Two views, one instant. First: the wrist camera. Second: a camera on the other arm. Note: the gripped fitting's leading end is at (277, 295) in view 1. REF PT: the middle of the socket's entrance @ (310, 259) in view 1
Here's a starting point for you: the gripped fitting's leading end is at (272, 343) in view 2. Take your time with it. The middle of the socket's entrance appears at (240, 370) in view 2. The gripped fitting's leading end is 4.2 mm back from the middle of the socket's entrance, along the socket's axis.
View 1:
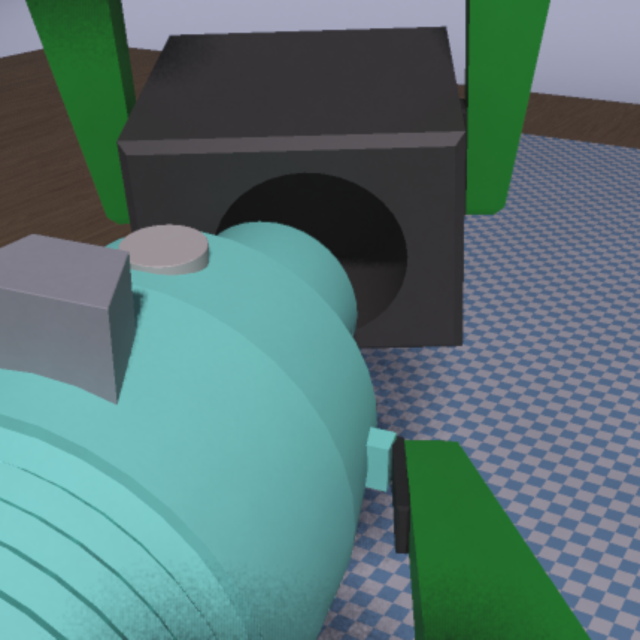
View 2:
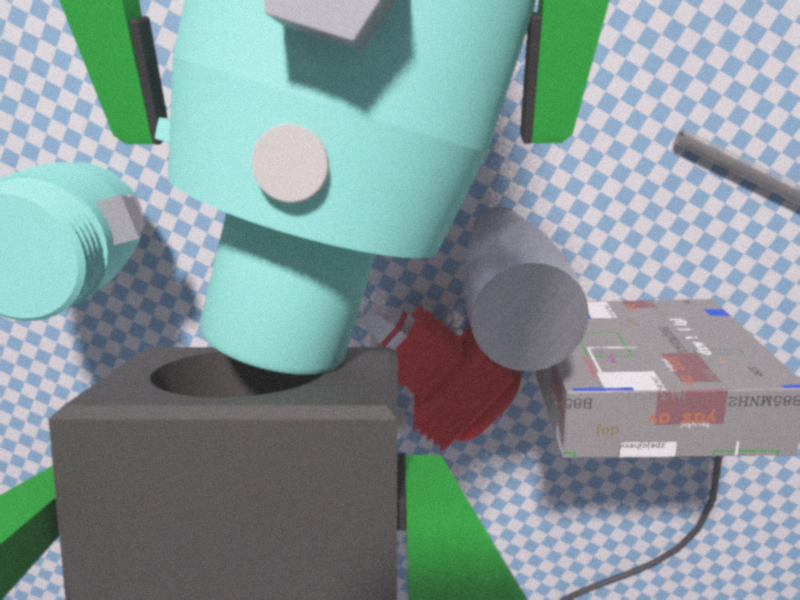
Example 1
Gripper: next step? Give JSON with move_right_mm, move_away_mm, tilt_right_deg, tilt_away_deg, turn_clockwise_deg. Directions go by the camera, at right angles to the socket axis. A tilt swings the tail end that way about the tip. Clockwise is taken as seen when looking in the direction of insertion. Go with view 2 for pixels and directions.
{"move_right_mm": -6.4, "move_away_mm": -3.3, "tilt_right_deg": -16, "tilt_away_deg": 7, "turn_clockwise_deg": 0}
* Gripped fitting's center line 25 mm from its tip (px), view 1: (215, 378)
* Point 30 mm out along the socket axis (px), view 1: (299, 369)
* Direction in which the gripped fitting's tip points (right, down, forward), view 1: [0.30, -0.41, 0.86]
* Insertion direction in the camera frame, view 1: [0.01, -0.48, 0.88]
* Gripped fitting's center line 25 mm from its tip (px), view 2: (304, 223)
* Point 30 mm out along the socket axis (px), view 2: (233, 214)
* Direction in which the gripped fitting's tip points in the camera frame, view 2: [-0.29, 0.93, 0.24]
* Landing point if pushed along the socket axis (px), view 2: (273, 364)
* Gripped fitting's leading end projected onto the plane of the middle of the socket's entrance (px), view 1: (279, 282)
